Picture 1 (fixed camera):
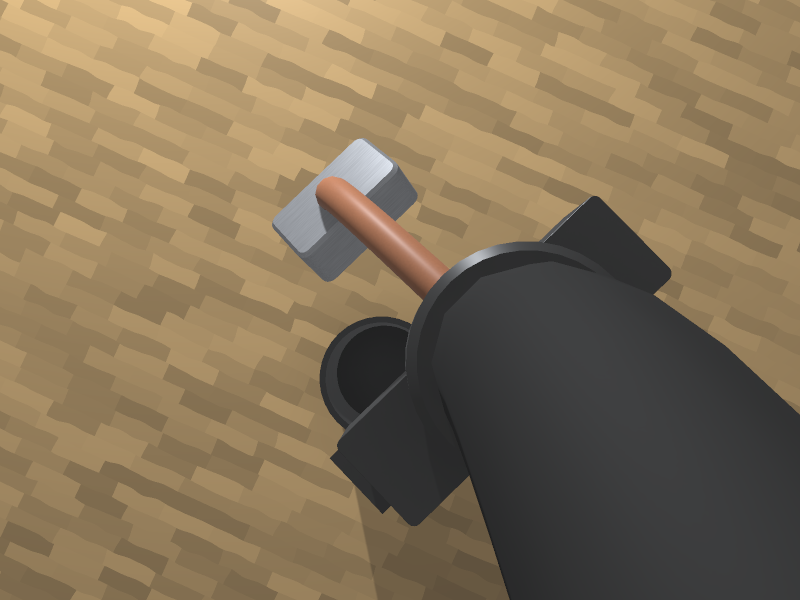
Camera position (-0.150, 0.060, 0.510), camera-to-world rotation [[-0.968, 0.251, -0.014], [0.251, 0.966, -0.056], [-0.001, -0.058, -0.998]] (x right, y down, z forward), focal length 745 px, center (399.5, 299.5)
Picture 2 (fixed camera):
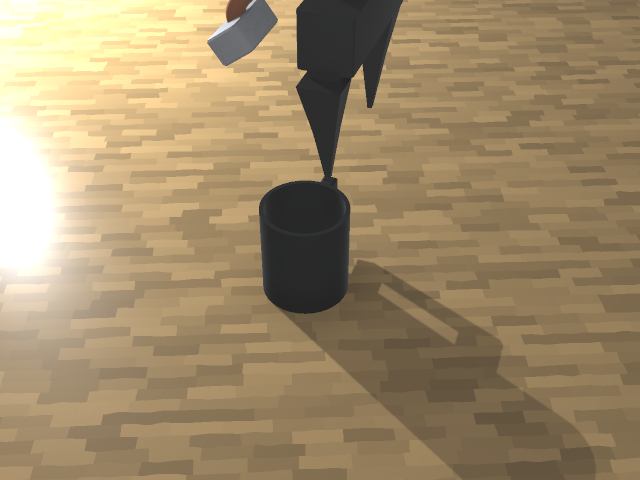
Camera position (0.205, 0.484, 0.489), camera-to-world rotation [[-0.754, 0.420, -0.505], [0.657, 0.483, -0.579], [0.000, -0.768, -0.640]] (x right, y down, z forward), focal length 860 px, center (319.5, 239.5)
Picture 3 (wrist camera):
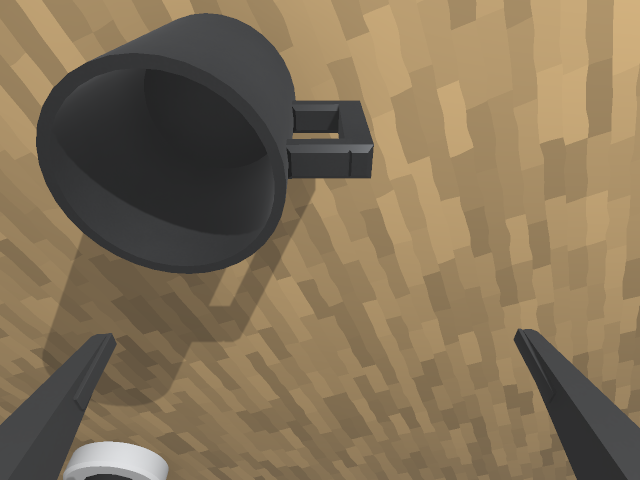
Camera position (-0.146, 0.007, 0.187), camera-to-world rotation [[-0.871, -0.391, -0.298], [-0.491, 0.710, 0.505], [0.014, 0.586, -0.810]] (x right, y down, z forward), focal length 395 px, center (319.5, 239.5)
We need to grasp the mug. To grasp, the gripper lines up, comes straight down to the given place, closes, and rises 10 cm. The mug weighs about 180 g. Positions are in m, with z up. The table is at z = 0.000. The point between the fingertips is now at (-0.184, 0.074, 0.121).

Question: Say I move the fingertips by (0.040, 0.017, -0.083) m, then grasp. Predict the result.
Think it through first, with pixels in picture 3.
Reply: Open fingertips: (87, 172) and (331, 170)
Their height above the table: 0.038 m
Way in: clear.
The fingers overlap it by 0.043 m from their tips.
Width at the pads: 0.065 m
Once gripped, the pads press on it about 10° from head-on.
Weight: about 180 g
Center of mass: (217, 127), 0.019 m horizontally from the middle of where it's gripped
The pads can hold that.
Answer: It's held firmly, and lifts cleanly.
